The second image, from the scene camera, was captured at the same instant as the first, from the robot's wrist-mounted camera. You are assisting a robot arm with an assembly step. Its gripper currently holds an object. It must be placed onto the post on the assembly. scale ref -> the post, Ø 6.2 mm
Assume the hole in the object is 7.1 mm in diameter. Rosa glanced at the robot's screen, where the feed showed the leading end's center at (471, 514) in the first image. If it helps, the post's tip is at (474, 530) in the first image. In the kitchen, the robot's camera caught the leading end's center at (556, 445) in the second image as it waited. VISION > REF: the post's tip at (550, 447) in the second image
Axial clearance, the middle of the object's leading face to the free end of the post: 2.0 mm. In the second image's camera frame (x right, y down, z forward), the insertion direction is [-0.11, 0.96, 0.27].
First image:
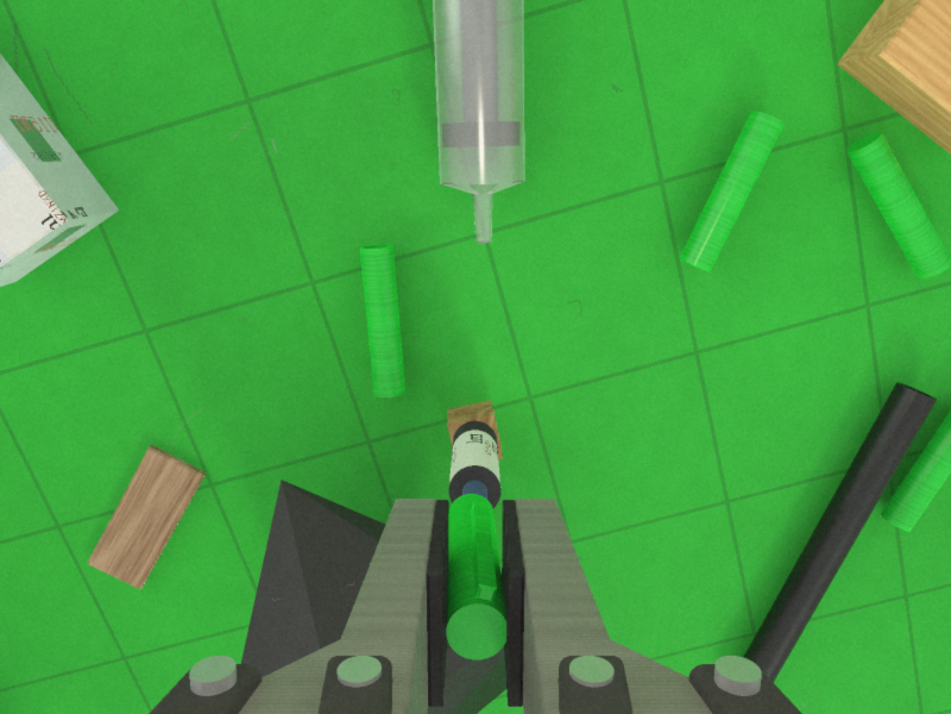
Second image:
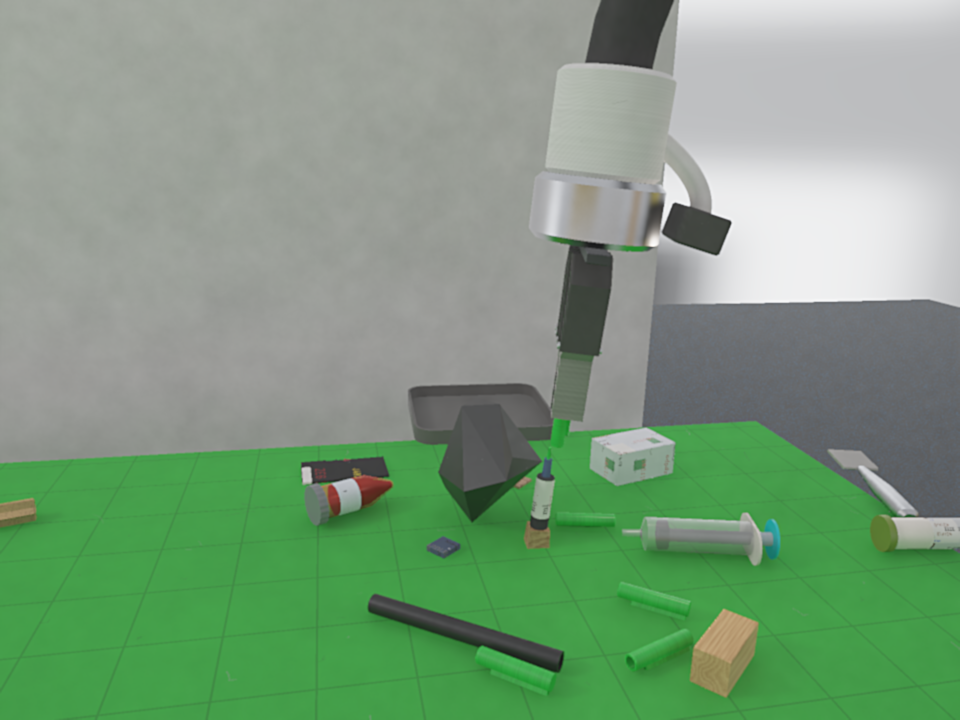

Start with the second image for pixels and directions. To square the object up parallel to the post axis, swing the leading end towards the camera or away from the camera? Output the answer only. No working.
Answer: towards
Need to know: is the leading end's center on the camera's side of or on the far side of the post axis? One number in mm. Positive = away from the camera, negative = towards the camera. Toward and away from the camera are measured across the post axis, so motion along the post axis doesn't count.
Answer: +1
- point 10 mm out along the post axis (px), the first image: (474, 551)
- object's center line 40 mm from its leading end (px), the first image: (476, 618)
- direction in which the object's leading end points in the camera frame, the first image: [-0.03, -0.20, 0.98]
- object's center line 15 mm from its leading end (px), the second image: (559, 425)
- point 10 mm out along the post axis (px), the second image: (552, 434)
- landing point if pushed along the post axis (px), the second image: (556, 447)
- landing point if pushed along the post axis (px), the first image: (471, 510)
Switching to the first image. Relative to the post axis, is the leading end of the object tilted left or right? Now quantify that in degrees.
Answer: left, 2 degrees
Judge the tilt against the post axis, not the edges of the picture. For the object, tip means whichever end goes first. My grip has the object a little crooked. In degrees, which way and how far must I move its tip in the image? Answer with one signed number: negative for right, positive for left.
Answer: -2°
